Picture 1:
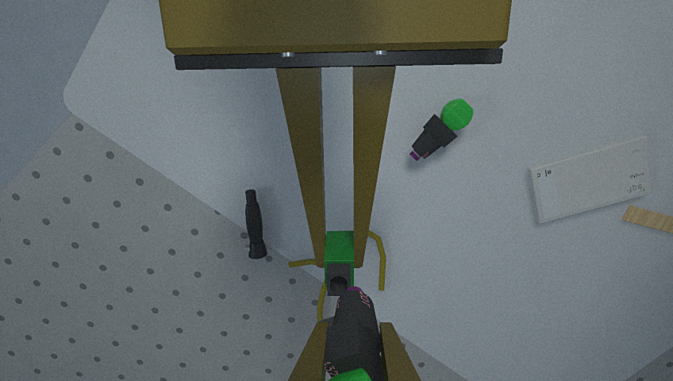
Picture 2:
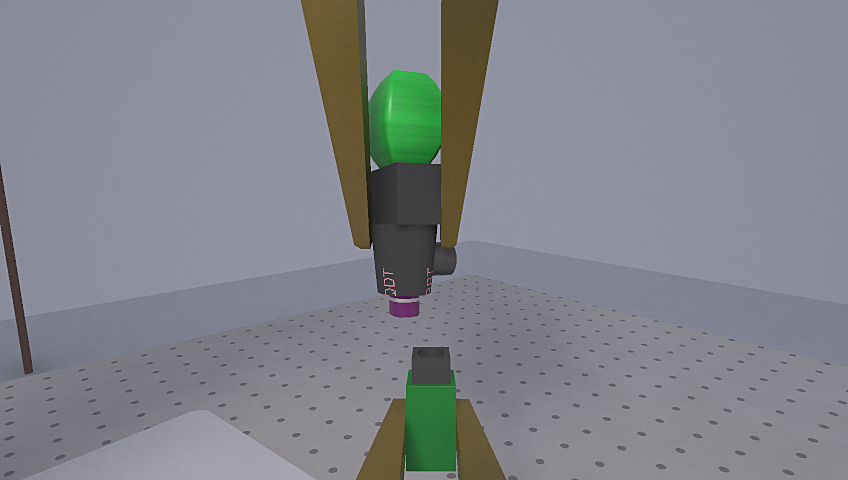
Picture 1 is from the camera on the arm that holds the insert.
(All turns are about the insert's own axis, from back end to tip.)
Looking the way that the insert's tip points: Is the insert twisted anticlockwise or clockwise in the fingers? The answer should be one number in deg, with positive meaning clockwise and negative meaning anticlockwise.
-23

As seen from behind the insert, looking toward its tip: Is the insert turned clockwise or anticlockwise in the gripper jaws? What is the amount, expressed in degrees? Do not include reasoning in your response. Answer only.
23° anticlockwise

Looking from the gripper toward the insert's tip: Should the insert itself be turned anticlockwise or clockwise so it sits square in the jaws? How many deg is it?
23° clockwise
